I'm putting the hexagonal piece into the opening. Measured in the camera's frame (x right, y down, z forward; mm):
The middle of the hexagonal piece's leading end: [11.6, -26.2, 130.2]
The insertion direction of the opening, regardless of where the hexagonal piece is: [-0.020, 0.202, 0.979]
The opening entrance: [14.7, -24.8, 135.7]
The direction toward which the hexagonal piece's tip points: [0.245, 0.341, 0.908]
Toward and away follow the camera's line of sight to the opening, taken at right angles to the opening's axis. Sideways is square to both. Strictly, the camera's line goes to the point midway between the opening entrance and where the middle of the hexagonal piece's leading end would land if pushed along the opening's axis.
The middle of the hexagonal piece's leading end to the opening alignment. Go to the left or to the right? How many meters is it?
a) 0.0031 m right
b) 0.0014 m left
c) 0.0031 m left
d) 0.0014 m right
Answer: a

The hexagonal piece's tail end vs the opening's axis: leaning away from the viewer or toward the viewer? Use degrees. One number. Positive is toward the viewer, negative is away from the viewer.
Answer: -4

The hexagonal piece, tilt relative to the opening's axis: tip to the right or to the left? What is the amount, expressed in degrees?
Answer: 17° right
